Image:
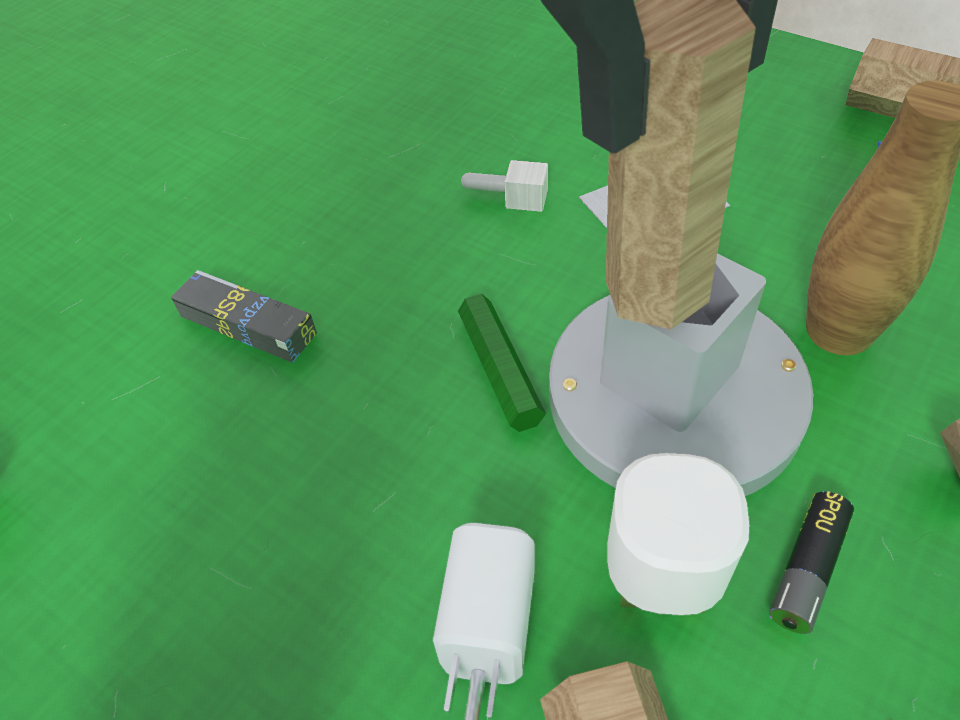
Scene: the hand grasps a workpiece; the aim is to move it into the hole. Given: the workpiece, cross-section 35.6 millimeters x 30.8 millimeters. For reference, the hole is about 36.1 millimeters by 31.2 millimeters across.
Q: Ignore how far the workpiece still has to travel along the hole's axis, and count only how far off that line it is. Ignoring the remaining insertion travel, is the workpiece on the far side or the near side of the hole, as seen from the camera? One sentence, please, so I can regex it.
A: It is on the near side.
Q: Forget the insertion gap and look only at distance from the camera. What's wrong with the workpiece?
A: Too close to the camera.
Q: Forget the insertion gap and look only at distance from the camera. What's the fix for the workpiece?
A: Move it away from the camera.
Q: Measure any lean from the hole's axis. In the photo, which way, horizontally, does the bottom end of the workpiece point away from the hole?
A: Right
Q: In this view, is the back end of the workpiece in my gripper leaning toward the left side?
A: Yes
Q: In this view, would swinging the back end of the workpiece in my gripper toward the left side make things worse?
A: Yes
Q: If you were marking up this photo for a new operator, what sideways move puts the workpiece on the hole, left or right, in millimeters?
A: Right, 10 mm
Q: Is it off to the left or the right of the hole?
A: left
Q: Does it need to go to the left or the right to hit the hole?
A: right
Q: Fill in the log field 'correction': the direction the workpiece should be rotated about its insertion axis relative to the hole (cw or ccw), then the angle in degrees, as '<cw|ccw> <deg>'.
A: ccw 10
